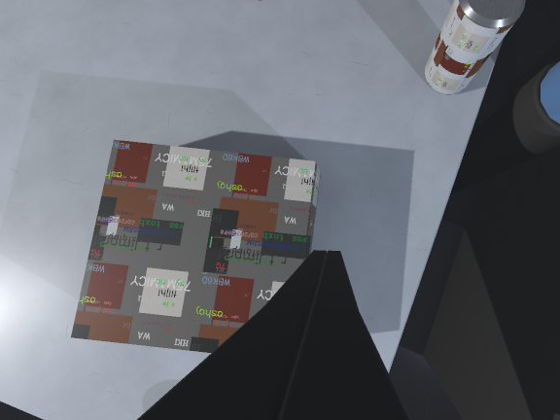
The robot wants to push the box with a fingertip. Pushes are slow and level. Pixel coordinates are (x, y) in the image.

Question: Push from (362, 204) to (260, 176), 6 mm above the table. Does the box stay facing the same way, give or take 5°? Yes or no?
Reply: No
